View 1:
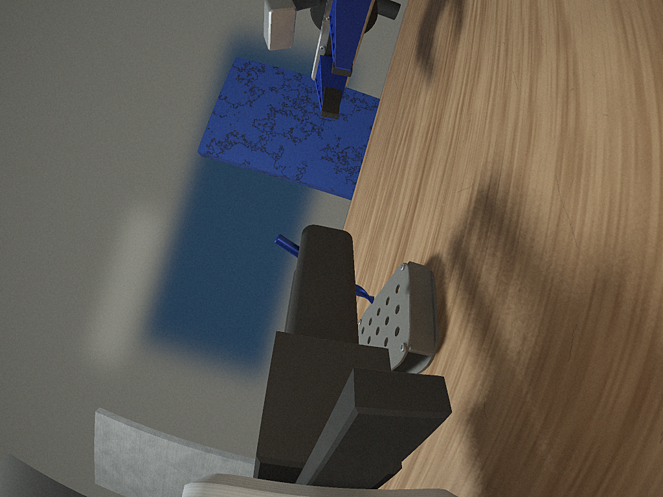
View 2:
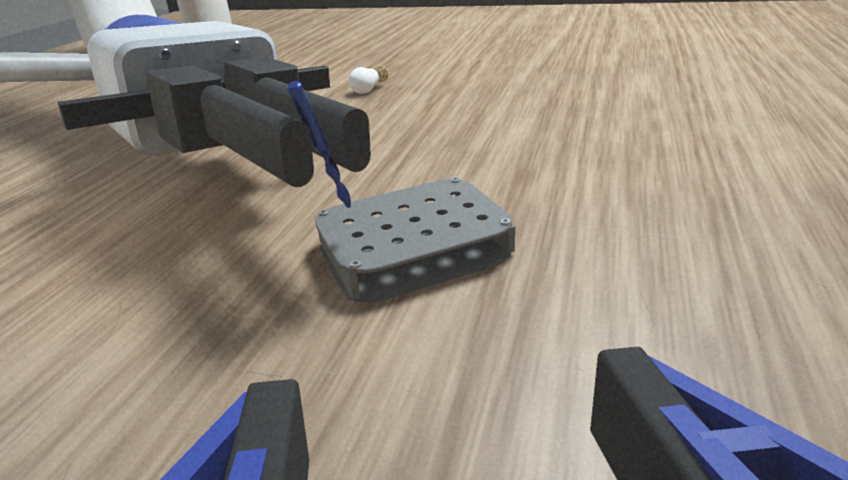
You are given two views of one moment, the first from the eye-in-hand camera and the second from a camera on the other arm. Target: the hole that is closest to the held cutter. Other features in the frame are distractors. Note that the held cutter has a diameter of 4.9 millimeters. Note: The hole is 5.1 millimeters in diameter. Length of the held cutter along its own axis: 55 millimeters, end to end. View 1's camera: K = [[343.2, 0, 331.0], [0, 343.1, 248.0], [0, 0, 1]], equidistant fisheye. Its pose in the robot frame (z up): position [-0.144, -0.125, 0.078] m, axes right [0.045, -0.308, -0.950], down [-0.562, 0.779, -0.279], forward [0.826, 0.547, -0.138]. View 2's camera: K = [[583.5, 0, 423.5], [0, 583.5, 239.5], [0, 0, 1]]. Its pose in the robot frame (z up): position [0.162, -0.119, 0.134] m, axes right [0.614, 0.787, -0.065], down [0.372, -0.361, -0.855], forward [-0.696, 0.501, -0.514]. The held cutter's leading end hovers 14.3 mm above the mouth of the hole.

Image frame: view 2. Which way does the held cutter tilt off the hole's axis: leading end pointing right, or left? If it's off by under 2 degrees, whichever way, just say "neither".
right
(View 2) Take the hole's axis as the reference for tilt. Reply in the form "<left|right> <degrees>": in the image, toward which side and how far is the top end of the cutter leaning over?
left 12
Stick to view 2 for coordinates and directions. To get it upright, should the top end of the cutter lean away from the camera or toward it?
away
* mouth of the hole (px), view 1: [397, 309]
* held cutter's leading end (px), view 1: [372, 300]
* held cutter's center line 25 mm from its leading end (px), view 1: [330, 273]
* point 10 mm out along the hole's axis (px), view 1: [379, 304]
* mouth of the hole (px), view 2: [357, 234]
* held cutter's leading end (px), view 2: [347, 204]
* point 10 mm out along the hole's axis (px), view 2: [354, 212]
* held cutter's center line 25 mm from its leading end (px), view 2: [325, 155]
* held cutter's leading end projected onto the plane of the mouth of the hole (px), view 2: [352, 235]
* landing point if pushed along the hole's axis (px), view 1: [399, 307]
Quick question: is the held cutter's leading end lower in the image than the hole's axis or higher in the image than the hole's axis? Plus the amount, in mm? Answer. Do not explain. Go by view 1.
1.3 mm higher
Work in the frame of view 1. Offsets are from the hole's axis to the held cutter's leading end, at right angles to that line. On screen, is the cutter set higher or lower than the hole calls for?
higher
